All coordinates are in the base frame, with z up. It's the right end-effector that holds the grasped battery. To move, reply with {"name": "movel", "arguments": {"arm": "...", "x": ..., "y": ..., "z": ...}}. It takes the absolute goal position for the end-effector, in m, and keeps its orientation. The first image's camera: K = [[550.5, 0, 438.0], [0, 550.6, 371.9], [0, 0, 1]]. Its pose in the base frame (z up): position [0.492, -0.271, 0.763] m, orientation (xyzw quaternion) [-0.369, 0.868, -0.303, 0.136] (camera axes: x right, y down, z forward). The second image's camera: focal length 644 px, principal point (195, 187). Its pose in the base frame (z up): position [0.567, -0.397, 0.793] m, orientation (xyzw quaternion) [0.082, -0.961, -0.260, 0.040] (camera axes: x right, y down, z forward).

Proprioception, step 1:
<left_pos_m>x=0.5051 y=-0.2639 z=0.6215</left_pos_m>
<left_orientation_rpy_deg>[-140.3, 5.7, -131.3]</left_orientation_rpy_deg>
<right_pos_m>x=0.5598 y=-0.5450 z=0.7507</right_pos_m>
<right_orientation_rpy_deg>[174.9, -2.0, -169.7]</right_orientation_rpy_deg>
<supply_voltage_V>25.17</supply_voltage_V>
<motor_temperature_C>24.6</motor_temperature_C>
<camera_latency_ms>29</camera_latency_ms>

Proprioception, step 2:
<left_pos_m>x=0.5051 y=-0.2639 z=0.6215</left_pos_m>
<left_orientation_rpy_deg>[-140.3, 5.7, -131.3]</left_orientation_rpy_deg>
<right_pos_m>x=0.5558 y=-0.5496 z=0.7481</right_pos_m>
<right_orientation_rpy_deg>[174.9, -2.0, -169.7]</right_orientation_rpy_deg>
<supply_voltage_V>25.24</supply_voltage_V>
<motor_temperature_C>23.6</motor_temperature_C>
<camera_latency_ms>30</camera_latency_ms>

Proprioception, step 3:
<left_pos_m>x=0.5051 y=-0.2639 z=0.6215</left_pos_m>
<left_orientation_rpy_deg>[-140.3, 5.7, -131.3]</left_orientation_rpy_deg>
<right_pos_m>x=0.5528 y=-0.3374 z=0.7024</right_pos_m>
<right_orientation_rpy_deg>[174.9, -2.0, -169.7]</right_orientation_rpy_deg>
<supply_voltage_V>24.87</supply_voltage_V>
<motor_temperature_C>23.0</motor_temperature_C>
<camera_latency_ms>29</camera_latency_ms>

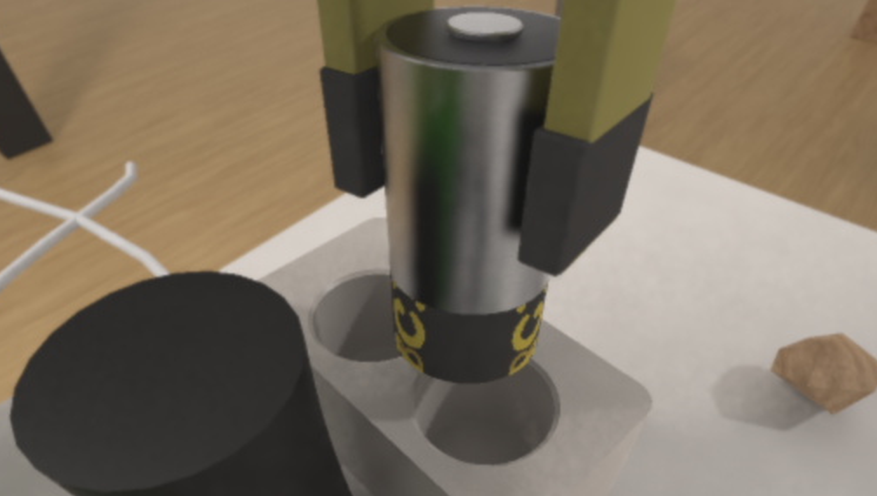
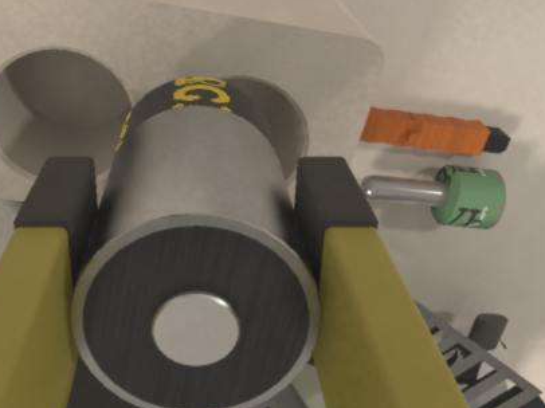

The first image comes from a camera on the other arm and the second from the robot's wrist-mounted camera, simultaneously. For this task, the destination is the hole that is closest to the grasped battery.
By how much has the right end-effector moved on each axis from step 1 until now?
x=-0.0070 y=0.2076 z=-0.0483

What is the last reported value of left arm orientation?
[-140.3, 5.7, -131.3]

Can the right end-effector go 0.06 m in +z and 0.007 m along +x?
{"name": "movel", "arguments": {"arm": "right", "x": 0.5598, "y": -0.3374, "z": 0.7624}}

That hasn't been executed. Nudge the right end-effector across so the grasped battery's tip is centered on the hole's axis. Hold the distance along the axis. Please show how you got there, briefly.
Now at x=0.5528 y=-0.3374 z=0.7024
Move by x=-0.0104 y=0.0038 z=0.0000
x: 0.5528 - 0.0104 = 0.5424
y: -0.3374 + 0.0038 = -0.3336
z: 0.7024 + 0.0000 = 0.7024
Answer: {"name": "movel", "arguments": {"arm": "right", "x": 0.5424, "y": -0.3336, "z": 0.7024}}
